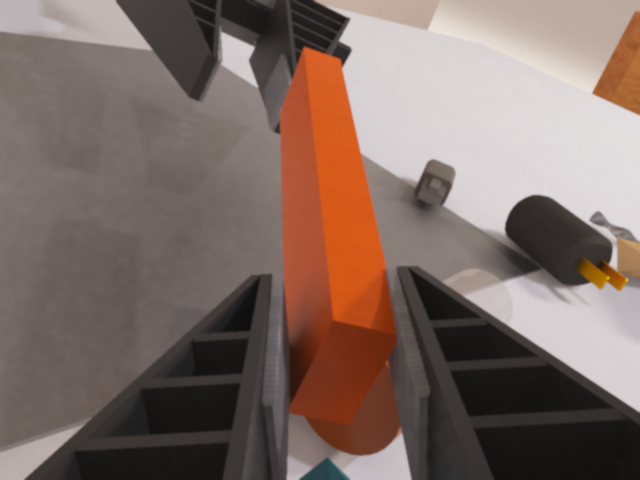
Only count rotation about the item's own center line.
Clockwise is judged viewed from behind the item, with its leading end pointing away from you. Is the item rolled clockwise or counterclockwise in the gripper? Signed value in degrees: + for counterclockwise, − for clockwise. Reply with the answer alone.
-23

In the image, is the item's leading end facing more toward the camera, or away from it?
Away

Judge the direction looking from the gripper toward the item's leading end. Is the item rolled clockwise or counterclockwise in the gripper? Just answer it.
Clockwise

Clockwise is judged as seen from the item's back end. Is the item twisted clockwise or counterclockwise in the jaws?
Clockwise
